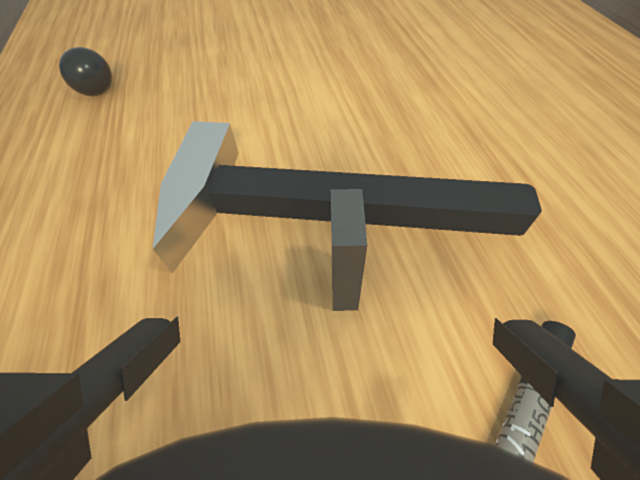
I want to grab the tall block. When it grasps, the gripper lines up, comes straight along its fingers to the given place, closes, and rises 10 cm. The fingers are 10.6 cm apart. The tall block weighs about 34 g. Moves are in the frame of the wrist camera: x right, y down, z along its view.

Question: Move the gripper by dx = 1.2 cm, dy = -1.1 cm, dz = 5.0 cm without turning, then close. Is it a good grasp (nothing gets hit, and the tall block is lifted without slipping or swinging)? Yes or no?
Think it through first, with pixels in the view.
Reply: Open fingertips: (246, 281) and (467, 281)
Their height above the table: 5.0 cm
Way in: clear.
Between the pads: nothing. They close 0.4 cm to the side of it.
Answer: No

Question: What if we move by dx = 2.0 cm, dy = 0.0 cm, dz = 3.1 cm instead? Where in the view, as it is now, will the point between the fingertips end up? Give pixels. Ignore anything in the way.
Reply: (376, 311)

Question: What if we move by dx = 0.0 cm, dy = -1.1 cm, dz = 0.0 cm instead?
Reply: (333, 298)

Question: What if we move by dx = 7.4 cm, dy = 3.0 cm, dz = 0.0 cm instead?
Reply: (553, 420)

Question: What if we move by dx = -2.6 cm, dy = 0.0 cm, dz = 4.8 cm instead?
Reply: (274, 305)

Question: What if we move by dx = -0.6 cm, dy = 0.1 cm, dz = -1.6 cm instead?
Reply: (315, 346)

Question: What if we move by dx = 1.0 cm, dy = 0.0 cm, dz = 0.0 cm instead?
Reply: (362, 330)

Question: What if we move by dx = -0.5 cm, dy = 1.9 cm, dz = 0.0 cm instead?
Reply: (320, 387)

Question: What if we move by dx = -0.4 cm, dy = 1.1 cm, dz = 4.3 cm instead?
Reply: (320, 328)
